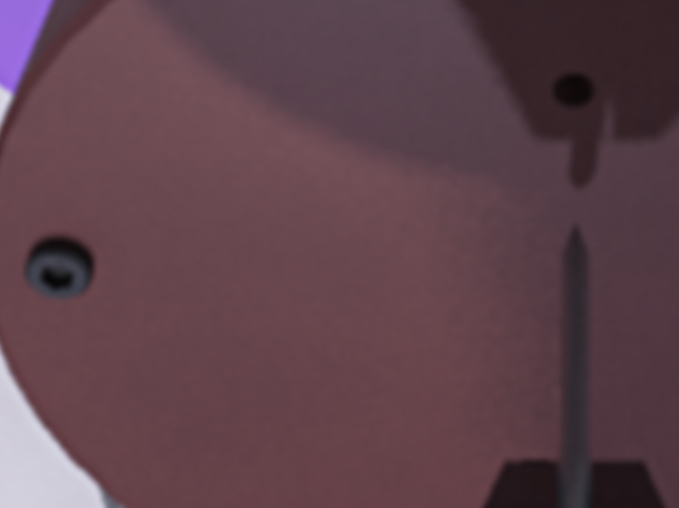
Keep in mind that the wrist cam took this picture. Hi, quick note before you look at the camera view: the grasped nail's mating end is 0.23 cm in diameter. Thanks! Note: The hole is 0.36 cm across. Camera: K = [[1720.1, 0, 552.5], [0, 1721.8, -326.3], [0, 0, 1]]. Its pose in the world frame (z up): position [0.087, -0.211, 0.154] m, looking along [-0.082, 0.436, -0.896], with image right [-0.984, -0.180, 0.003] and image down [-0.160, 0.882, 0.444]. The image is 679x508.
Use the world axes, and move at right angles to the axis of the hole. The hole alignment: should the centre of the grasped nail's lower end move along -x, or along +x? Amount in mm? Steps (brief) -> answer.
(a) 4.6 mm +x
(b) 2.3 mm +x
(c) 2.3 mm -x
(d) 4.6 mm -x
Move right ≈ 0.1 mm, along [-0.98, -0.20, 0.00]
Move to the far side ≈ -11.9 mm, along [-0.20, 0.98, 0.00]
x: 0.1 × -0.98 + -11.9 × -0.2 = 2.3 mm
=> b
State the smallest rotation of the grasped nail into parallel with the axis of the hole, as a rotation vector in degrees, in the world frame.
[-1, -1, 0]
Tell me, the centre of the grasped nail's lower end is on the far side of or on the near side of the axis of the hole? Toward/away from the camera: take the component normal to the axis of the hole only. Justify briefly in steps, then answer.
Tip at (575, 225), hole at (573, 90)
Gap along the axis ≈ 3.1 mm
Pushed straight in, it lands at (575, 198)
Its miss has a component of 108.6 px to the far side
Scale that way ≈ 9.16 px/mm
Offset = 108.6 / 9.16 = 11.9 mm
=> far side
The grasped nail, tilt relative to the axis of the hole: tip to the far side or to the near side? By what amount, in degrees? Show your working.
Tip at (575, 225)
20 mm back along its center line: (574, 418)
If it were straight, that would be at (579, 422)
The difference has a component of 4.5 px to the near side
At about 9.51 px/mm, that's 4.5 / 9.51 = 0.5 mm
Its rear end leans asin(0.5 / 20) = 1° that way, so its tip points to the far side
=> 1 degree to the far side
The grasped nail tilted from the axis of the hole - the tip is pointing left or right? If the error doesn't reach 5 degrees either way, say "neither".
neither
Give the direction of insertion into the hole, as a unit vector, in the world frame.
[0.00, 0.00, -1.00]
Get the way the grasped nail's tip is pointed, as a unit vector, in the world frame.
[-0.02, 0.02, -1.00]
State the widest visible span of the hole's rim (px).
43
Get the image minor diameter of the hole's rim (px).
34
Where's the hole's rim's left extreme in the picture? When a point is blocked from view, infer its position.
(552, 90)
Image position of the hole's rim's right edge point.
(595, 89)
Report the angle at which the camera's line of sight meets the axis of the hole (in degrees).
40
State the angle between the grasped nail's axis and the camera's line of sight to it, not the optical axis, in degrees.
43
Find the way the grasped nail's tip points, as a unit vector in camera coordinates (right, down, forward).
[0.02, -0.42, 0.91]
